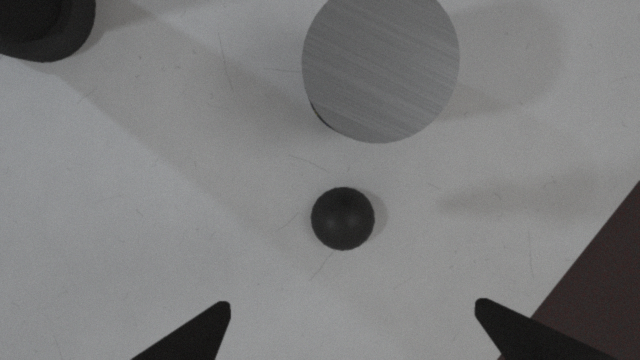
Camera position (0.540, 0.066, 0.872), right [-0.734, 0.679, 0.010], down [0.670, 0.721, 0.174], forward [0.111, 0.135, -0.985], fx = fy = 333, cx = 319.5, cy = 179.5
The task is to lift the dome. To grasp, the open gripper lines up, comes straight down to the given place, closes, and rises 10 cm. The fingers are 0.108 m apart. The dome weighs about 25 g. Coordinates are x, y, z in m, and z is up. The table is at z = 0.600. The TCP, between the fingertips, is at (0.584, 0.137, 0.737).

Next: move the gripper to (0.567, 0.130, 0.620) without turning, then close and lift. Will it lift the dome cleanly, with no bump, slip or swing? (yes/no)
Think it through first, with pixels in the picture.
Open fingertips: (277, 206) and (416, 205)
Their height above the table: 0.020 m
Way in: clear.
The fingers overlap it by 0.004 m from their tips.
They meet a corner or a slope.
That's too steep for friction to hold.
Answer: no
